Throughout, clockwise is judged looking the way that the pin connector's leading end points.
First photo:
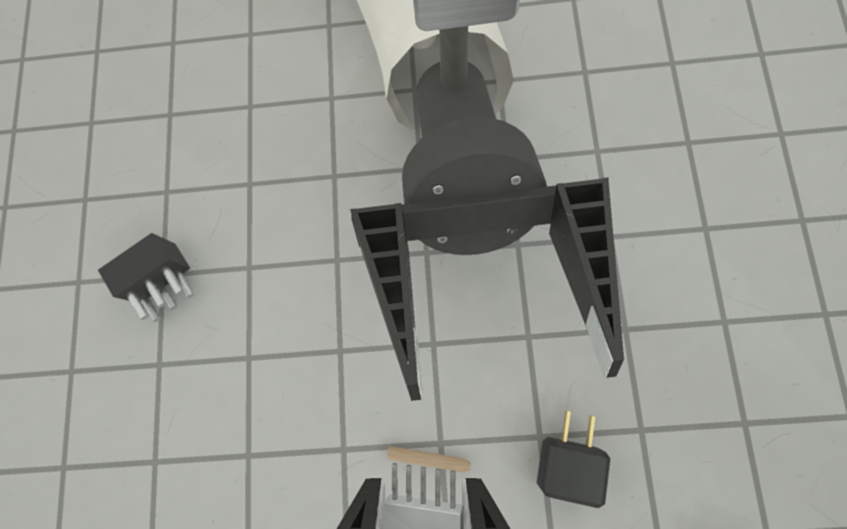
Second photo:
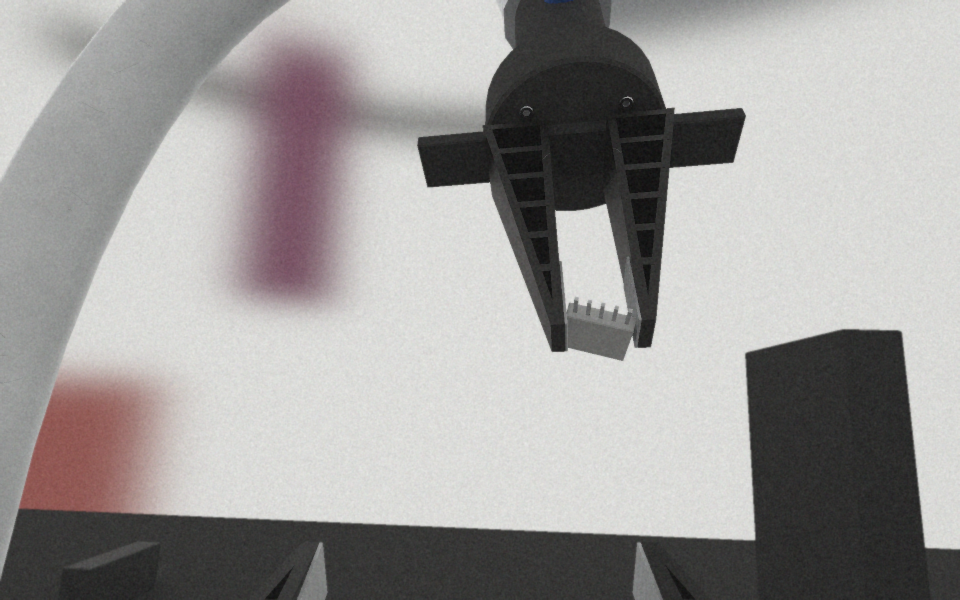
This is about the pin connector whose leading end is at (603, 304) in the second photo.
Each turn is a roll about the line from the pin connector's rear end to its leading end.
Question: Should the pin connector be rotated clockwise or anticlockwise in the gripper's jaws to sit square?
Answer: Clockwise
